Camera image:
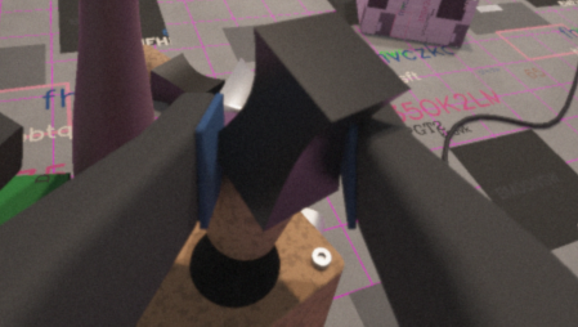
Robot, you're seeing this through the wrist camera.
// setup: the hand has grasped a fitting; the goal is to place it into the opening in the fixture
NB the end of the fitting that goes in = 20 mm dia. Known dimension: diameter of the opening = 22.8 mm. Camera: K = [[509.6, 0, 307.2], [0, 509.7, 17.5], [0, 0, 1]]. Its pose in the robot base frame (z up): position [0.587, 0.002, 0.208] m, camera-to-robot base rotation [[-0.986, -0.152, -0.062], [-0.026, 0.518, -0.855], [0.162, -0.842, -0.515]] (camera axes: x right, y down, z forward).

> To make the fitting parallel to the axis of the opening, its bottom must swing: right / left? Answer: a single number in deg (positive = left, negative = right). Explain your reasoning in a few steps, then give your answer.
Bottom at (241, 223)
50 mm back along its center line: (315, 91)
If it were straight, that would be at (264, 68)
The difference has a component of 53.3 px right
At about 4.9 px/mm, that's 53.3 / 4.9 = 10.9 mm
Its top leans asin(10.9 / 50) = 13° that way, so its bottom points left
Final answer: -13

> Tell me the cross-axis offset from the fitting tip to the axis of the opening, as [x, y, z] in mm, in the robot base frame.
[-0.2, 6.8, 0.0]

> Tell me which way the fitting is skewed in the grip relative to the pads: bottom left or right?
left

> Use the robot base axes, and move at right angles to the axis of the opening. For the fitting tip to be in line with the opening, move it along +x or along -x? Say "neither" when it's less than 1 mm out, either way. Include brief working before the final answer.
Move right ≈ 0.1 mm, along [-1.00, -0.01, 0.00]
Move farther from the camera ≈ -6.8 mm, along [0.01, -1.00, 0.00]
x: 0.1 × -1.0 + -6.8 × 0.01 = -0.2 mm
Final answer: neither

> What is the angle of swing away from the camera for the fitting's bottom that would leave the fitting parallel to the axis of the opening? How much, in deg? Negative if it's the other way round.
-4

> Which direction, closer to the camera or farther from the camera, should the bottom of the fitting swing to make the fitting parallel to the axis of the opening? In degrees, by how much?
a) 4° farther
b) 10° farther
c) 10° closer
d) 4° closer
d

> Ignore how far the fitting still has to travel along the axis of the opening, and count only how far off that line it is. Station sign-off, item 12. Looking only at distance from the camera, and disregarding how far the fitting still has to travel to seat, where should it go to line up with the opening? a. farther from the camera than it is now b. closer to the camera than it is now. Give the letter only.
b

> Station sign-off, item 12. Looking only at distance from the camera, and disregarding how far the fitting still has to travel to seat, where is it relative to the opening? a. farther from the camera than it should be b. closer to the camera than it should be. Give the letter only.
a

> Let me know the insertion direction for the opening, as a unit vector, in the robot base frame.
[0.00, 0.00, -1.00]
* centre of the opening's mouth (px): (235, 262)
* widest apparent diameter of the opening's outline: 91 px
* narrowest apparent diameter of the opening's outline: 85 px
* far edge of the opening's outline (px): (241, 223)
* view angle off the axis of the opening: 33°
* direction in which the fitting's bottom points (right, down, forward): [-0.37, 0.75, 0.54]
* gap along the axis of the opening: 6.2 mm
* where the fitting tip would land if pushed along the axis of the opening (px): (238, 238)
